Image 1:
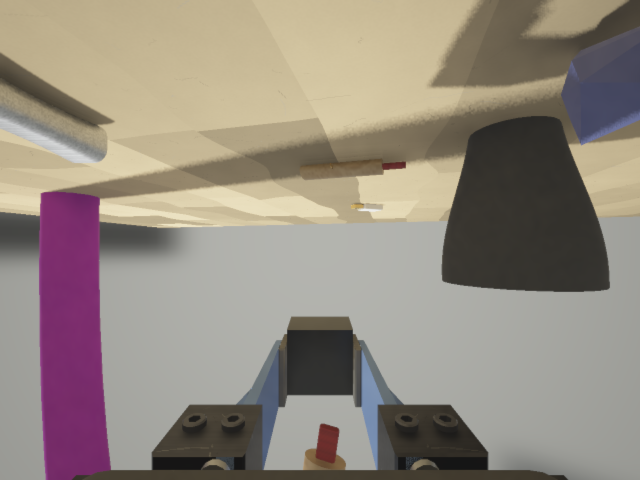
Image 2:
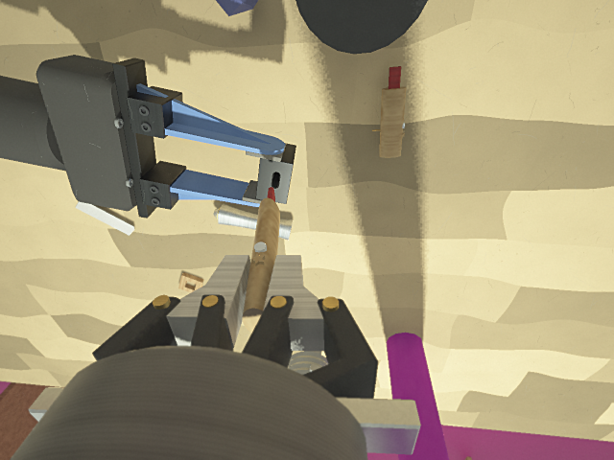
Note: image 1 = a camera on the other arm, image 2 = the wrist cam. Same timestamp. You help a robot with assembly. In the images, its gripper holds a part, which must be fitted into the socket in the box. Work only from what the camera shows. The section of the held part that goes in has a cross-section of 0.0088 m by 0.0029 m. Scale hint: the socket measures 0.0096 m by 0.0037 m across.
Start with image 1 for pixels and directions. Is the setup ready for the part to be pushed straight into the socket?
Not yet. Swing the part's tail end 7° right and 4° toward the camera, pivoting on its tip. Turn it 14° clockwise, as seen from its tail end. Shift the part 2.7 mm left. Then push it straight in.

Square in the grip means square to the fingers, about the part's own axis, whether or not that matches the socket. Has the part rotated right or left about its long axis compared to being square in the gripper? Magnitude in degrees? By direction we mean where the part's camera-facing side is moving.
0°
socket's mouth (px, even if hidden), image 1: [323, 383]
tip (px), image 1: [329, 427]
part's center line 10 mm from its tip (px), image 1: [326, 448]
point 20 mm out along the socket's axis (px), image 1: [323, 428]
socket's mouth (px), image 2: [275, 180]
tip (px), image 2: [271, 193]
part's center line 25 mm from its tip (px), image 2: [267, 229]
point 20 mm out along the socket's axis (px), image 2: [271, 199]
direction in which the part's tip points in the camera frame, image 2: [-0.01, -0.70, 0.71]
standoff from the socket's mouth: 19.4 mm
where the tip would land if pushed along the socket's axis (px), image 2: [276, 175]
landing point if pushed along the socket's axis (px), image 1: [329, 383]
